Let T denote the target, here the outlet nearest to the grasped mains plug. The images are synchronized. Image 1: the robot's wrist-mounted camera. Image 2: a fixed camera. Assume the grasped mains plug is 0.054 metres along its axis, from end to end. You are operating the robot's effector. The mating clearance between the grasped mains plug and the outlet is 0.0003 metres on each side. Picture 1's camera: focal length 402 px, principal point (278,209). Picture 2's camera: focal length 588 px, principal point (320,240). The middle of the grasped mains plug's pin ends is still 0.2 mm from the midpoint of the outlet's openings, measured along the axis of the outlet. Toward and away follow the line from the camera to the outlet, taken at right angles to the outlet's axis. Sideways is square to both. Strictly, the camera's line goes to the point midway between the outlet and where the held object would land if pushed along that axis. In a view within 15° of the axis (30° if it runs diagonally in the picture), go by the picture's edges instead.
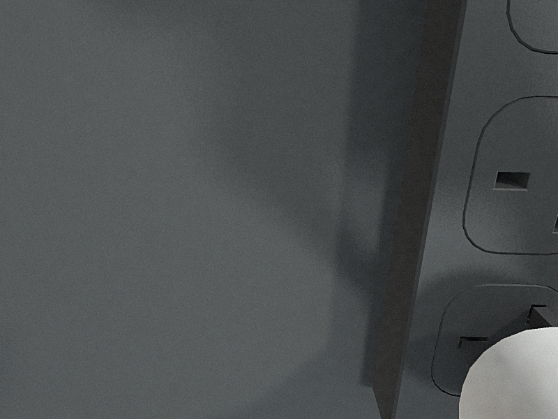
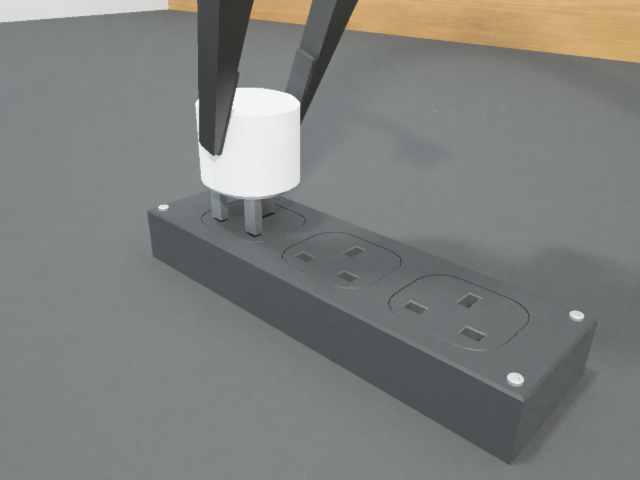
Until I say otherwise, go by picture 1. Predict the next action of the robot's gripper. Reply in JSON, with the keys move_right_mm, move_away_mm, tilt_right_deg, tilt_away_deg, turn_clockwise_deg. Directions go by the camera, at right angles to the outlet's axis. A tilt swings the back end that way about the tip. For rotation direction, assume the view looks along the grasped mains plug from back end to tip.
{"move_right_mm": 0.1, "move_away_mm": -0.2, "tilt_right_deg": 0, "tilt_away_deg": 0, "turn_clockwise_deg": 1}
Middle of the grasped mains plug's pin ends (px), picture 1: (497,345)
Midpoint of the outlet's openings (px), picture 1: (497,344)
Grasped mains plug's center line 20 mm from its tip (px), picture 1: (536,396)
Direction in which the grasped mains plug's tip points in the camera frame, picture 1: [0.00, -0.36, 0.93]
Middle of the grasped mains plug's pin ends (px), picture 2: (252,218)
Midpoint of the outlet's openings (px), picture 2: (253,219)
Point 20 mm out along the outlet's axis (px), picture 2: (251,177)
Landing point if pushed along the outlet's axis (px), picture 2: (252,218)
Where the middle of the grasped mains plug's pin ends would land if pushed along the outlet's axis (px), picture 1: (497,344)
